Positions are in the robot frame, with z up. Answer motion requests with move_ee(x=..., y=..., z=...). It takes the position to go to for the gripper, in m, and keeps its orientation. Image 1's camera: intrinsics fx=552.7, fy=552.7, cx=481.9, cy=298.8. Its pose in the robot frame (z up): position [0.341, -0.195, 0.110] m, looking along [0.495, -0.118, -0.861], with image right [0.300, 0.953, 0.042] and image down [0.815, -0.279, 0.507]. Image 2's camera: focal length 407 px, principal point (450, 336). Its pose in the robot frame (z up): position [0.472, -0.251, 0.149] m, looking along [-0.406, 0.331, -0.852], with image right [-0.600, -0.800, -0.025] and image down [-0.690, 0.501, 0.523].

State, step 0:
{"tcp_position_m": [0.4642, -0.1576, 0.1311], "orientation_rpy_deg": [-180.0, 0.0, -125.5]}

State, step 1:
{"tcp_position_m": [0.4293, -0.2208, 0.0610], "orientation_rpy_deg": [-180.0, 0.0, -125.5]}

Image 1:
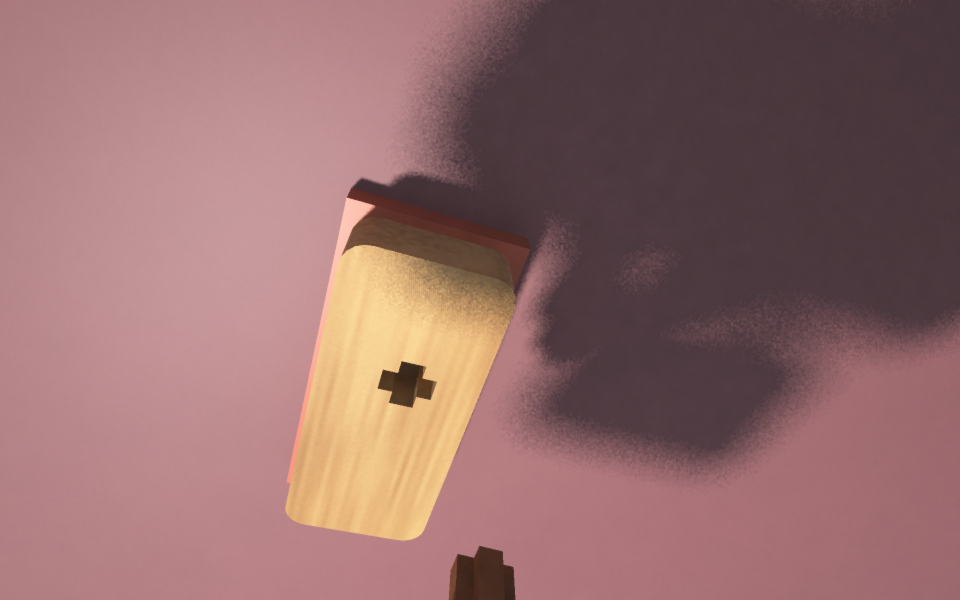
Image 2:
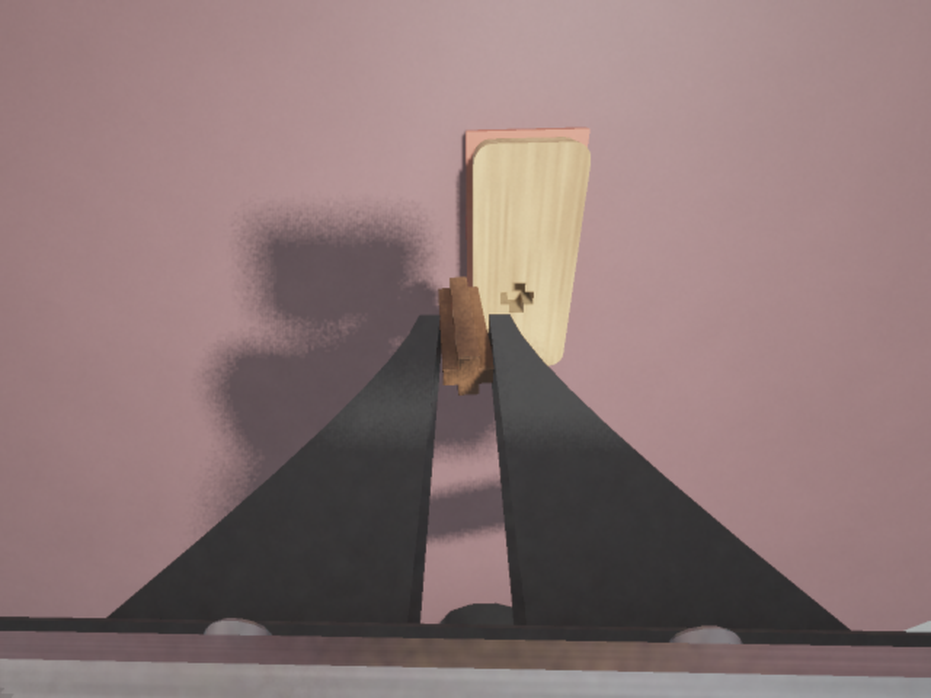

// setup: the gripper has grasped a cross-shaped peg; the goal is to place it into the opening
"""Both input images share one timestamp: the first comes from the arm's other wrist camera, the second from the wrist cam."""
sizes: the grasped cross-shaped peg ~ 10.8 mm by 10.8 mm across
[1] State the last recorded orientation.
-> [-180.0, 0.0, -125.5]

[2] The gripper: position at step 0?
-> [0.4642, -0.1576, 0.1311]

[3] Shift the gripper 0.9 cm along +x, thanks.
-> move_ee(x=0.4383, y=-0.2208, z=0.0610)
